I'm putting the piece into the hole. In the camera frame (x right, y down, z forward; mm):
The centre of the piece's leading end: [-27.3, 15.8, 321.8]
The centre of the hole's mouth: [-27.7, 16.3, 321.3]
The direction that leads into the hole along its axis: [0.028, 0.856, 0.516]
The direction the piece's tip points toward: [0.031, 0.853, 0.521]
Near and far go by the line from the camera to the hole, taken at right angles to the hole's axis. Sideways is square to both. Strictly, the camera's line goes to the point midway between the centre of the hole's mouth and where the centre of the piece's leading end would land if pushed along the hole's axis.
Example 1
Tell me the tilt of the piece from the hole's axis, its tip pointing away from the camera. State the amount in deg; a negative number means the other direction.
0

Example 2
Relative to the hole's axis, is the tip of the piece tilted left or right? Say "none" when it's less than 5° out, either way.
none

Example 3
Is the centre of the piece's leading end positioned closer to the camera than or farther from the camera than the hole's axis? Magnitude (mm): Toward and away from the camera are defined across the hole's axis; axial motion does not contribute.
Farther, 0.7 mm

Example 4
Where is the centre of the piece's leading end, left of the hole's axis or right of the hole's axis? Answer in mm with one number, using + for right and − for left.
+0.4
